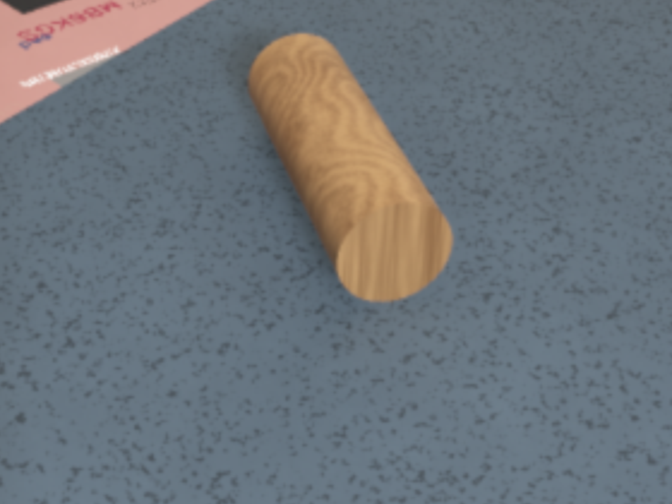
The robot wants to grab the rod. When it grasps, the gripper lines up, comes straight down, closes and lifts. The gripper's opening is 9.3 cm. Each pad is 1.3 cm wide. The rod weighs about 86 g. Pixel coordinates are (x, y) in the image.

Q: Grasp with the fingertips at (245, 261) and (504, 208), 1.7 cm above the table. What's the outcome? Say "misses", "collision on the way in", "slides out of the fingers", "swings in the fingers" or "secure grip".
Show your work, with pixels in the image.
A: Way in: clear.
The fingers overlap it by 2.2 cm from their tips.
Width at the pads: 3.9 cm
Once gripped, the pads press on it head-on.
Weight: about 86 g
Center of mass: (340, 156), 4.5 cm horizontally from the middle of where it's gripped
The pads can hold that.
Answer: secure grip
